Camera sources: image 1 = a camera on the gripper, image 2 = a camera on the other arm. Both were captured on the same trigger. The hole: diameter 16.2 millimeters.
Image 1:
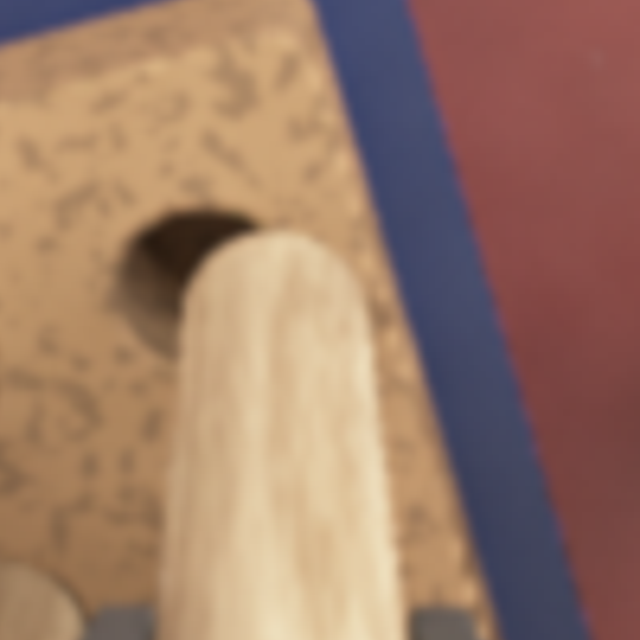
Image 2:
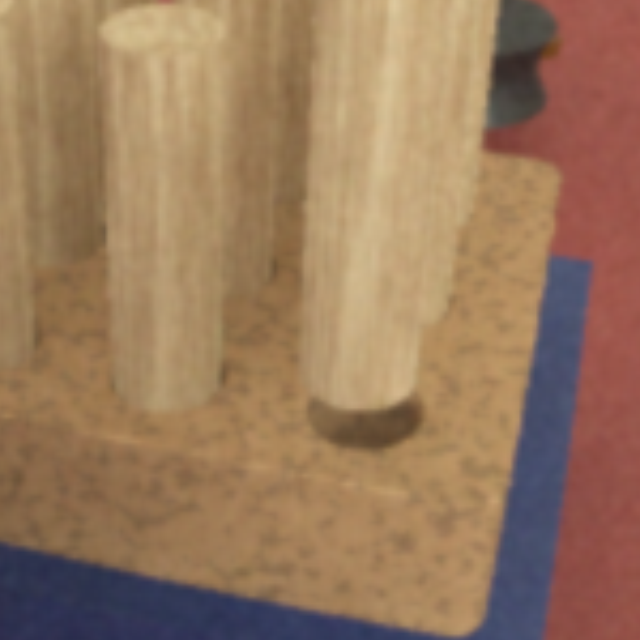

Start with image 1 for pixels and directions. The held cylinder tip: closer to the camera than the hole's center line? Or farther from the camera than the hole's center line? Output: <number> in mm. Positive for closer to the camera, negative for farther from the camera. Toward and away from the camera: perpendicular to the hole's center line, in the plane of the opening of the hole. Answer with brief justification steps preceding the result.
Image 1: leading end at (275, 318), hole at (203, 293)
Image 2: leading end at (357, 372), hole at (362, 409)
Let g be the gap along the axis, d the offset away from image 1's camera, and s the offset to the right in image 1
s ≈ 6.6 mm
In image 1 it looks 1.6 mm out along the axis: 0.33 g + 0.94 d - 0.04 s = 1.6
In image 2 it looks 4.8 mm out along the axis: 0.77 g + 0.3 d - 0.57 s = 4.8
Solving: g = 12.0 mm, d = -2.2 mm
Answer: +2.2
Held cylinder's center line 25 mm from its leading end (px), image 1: (276, 424)
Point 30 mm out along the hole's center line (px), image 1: (191, 412)
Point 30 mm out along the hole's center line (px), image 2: (377, 233)
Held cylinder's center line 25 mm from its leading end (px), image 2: (369, 216)
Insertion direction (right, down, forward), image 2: [-0.06, 0.83, 0.55]
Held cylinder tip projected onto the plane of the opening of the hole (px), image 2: (352, 439)
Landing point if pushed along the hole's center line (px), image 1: (275, 275)
